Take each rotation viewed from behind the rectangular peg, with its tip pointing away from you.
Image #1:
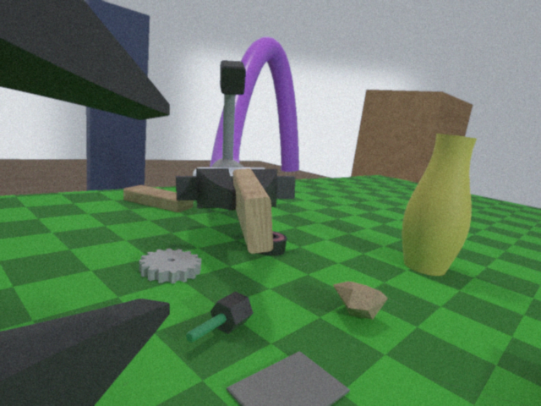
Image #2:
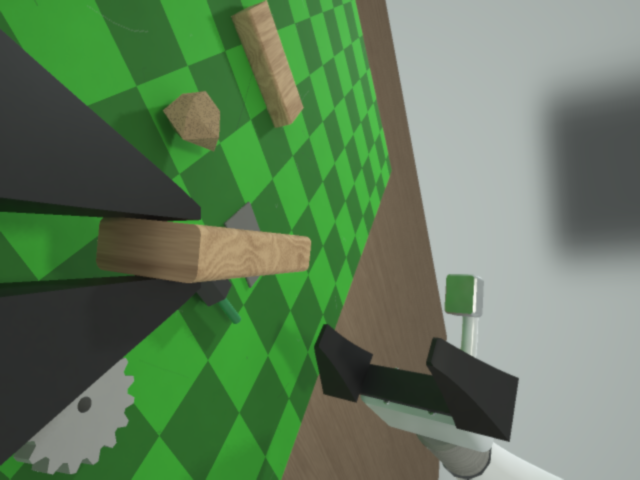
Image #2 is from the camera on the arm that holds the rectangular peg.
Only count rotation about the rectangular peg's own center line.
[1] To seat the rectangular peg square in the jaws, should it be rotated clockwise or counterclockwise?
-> Counterclockwise
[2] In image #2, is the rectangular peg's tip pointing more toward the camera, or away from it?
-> Away
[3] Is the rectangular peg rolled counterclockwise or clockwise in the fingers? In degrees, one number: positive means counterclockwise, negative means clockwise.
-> -6
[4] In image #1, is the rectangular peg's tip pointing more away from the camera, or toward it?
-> Toward
